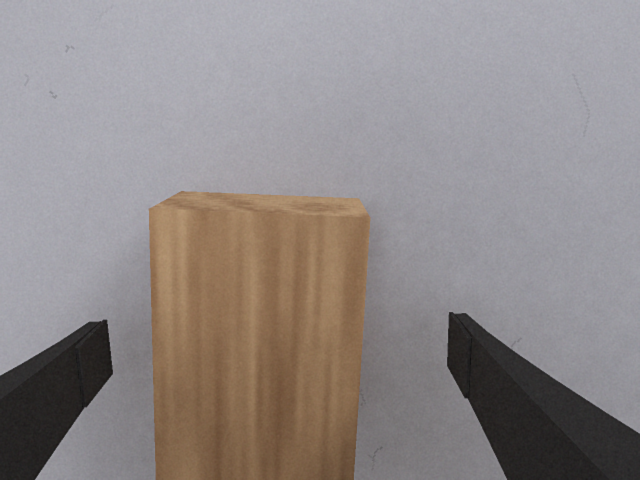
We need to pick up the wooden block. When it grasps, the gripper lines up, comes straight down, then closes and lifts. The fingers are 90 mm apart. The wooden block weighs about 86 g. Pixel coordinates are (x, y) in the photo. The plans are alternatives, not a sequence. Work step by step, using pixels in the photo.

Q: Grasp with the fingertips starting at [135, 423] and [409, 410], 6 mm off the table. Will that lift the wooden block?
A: Way in: clear.
The fingers overlap it by 28 mm from their tips.
Width at the pads: 54 mm
Once gripped, the pads press on it head-on.
Weight: about 86 g
Center of mass: [263, 331], 36 mm horizontally from the middle of where it's gripped
The pads can hold that.
Answer: Yes

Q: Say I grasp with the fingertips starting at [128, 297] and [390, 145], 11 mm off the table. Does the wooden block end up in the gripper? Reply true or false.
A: Way in: clear.
The fingers overlap it by 23 mm from their tips.
They meet a corner or a slope.
That's too steep for friction to hold.
Answer: false

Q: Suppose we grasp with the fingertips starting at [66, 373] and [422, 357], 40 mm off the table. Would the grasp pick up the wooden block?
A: Way in: clear.
Between the pads: nothing. They close 6 mm short of it.
Answer: No
